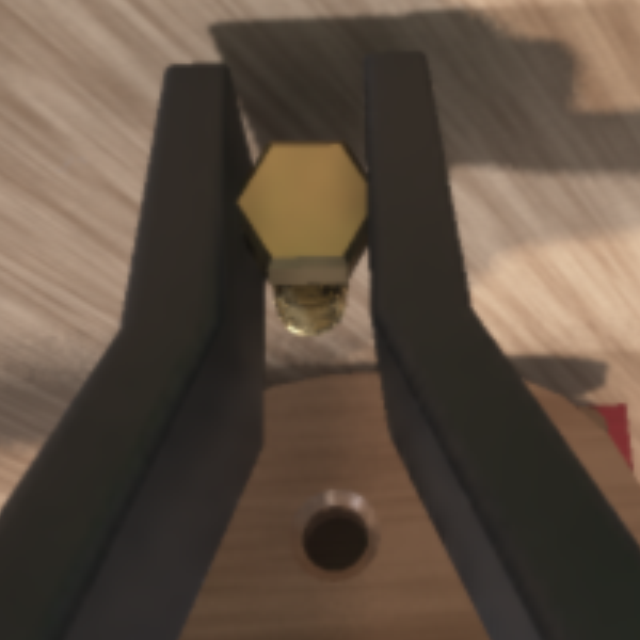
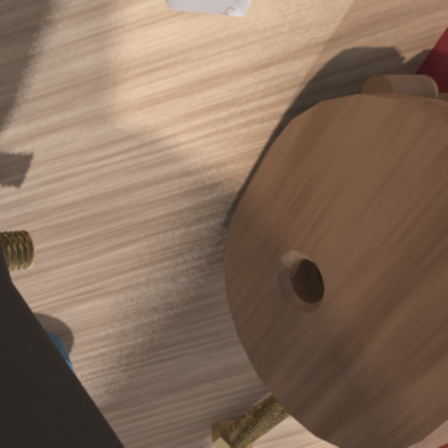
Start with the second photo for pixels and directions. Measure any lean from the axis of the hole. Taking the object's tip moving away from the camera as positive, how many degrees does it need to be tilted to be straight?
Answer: -4.5°
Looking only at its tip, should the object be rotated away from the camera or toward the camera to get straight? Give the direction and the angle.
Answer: Toward the camera, 4.5°
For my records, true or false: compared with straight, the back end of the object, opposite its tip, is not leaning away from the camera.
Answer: True
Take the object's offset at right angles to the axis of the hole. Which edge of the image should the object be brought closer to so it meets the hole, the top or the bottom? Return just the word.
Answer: bottom
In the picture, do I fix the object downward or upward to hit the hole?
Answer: Fix it downward in the picture.
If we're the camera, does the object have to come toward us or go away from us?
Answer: toward us
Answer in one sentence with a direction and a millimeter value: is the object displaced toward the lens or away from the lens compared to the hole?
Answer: It is displaced 5.5 mm away from the lens.
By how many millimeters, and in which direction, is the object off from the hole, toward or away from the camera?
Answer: 5.5 mm away from the camera
